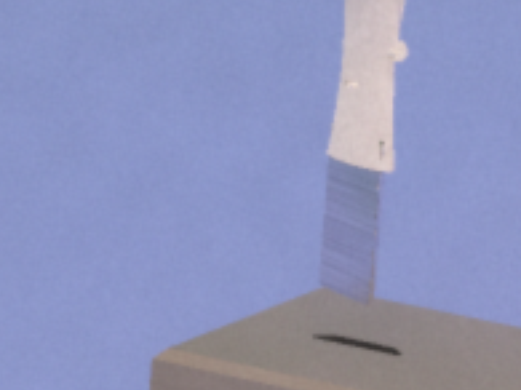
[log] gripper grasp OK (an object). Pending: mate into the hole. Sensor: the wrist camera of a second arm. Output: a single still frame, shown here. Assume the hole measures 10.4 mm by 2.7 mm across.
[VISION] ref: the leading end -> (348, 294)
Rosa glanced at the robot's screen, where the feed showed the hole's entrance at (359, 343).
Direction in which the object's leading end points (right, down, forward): [-0.13, 0.96, 0.26]
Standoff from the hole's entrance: 6 mm
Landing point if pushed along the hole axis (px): (343, 343)
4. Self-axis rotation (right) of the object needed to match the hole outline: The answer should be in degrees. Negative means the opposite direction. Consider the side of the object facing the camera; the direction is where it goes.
+31.6
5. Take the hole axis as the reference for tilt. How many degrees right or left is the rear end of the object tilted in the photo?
1.5° left.
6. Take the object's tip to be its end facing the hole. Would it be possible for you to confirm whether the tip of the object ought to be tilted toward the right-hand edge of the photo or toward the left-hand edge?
It ought to be tilted toward the left-hand edge.
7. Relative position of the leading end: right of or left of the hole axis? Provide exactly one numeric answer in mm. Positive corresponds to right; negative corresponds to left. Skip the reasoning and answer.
-2
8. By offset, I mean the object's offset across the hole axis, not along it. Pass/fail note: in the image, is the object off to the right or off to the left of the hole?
Off to the left
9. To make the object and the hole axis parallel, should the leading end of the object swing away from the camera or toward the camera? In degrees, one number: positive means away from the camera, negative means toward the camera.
-2.2
